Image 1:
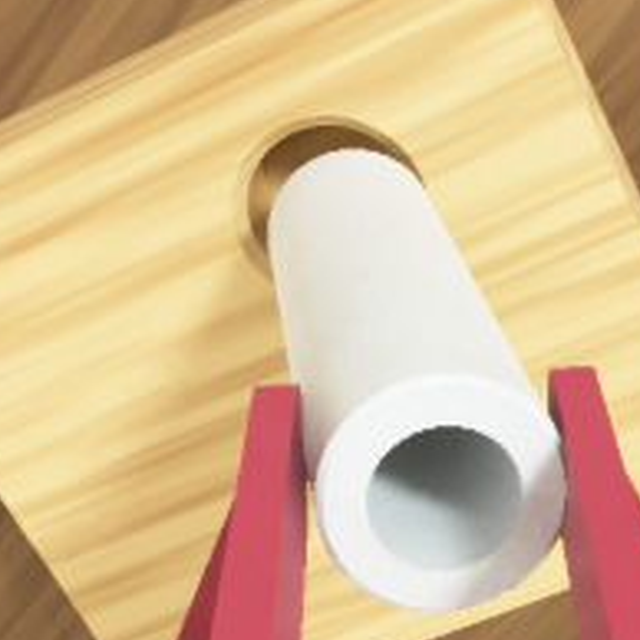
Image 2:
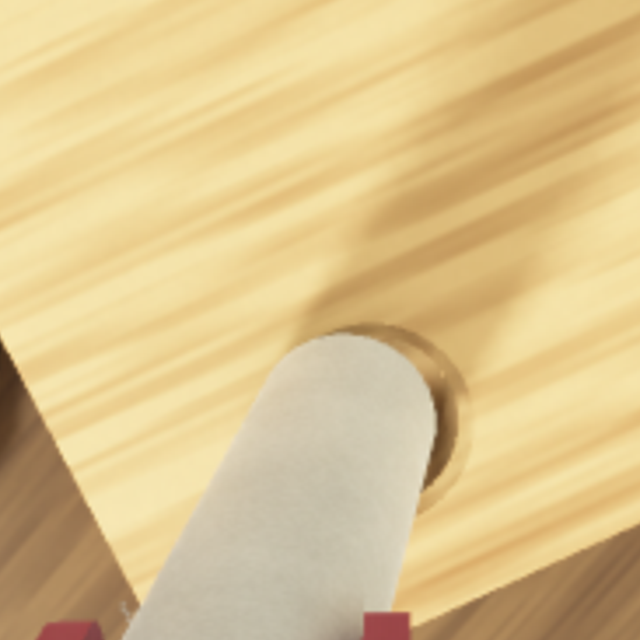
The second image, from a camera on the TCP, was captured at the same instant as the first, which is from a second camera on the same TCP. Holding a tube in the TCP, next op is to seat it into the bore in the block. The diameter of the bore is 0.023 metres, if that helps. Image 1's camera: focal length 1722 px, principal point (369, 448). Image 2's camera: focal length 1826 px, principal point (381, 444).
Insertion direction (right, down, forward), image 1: [0.07, -0.48, 0.88]
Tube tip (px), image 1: (351, 233)
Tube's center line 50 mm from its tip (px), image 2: (282, 583)
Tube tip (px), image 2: (346, 420)
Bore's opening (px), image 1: (329, 212)

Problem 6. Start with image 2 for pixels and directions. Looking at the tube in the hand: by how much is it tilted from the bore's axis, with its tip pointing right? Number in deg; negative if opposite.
10

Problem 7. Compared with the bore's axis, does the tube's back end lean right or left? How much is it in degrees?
Left, 10°

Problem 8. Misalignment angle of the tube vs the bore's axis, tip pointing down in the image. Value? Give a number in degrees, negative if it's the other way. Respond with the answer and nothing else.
-6

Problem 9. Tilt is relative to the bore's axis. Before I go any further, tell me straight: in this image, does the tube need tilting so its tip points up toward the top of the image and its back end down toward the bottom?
No

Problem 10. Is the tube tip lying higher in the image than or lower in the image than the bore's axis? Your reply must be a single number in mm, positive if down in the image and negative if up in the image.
-2
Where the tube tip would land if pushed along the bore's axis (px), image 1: (353, 224)
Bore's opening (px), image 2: (370, 427)
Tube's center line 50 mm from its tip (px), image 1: (394, 354)
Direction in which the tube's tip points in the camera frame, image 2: [0.11, -0.34, 0.94]
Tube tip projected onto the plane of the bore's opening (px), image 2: (345, 414)
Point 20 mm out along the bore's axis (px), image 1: (314, 269)
